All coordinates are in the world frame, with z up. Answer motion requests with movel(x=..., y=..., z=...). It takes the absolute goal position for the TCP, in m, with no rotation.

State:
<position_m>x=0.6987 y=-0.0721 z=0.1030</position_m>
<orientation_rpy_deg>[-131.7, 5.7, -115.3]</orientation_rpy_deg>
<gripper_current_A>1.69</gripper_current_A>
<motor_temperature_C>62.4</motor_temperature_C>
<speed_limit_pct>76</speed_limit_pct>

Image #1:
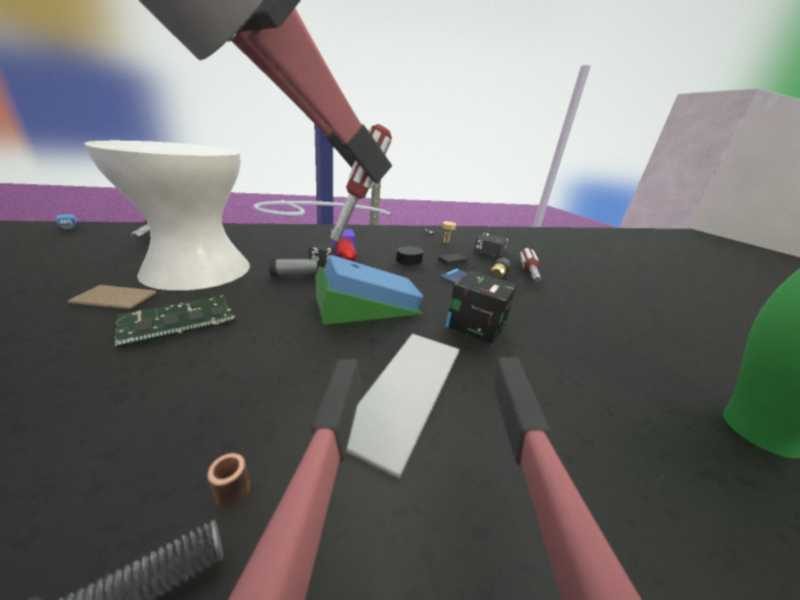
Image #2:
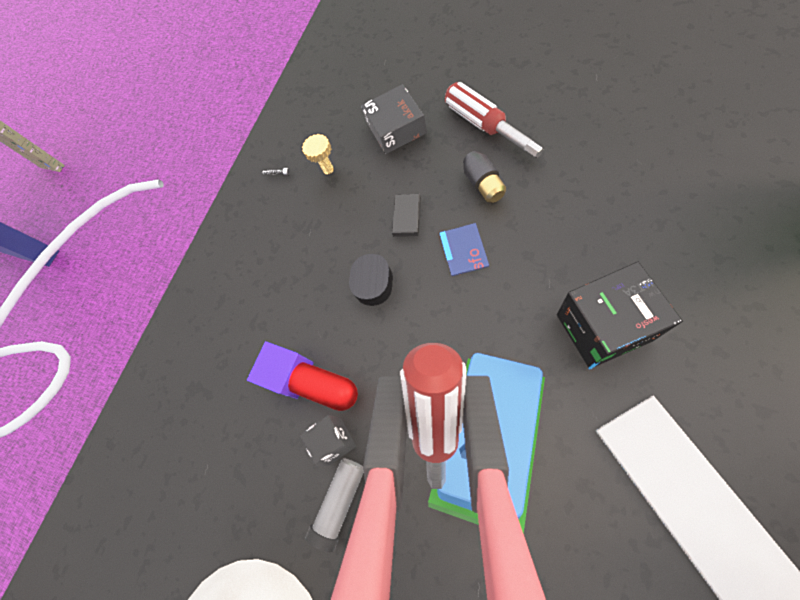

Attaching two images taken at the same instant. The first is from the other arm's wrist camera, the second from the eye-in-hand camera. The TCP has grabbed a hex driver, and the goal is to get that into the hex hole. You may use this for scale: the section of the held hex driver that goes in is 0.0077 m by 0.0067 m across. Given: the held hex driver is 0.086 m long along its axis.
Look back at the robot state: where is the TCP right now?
x=0.6987 y=-0.0721 z=0.1030

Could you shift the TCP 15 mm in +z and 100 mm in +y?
movel(x=0.6987, y=0.0279, z=0.1180)
